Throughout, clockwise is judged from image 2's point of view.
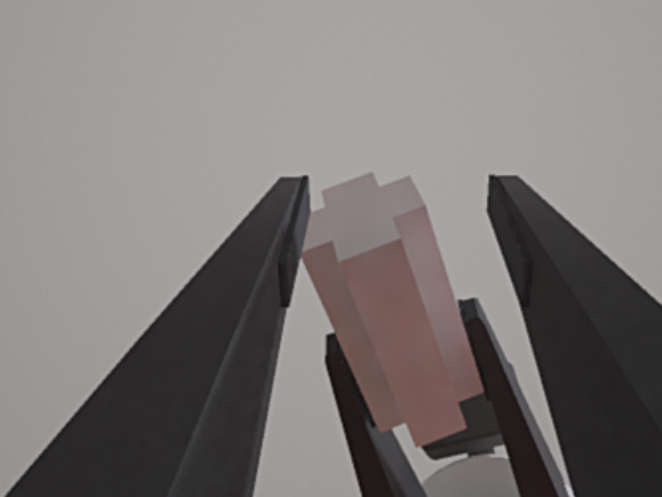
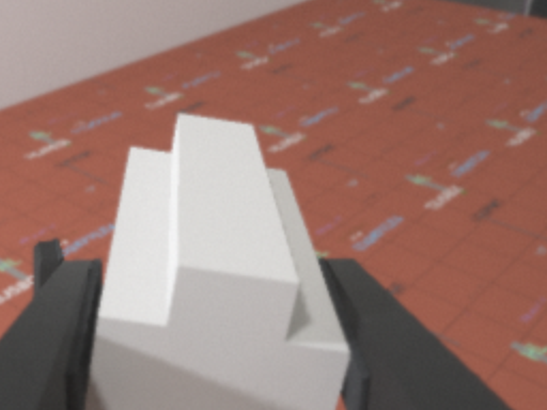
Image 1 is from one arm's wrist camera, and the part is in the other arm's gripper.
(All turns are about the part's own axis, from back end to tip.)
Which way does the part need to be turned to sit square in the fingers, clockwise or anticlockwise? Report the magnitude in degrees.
10° anticlockwise
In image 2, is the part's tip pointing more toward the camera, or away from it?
away
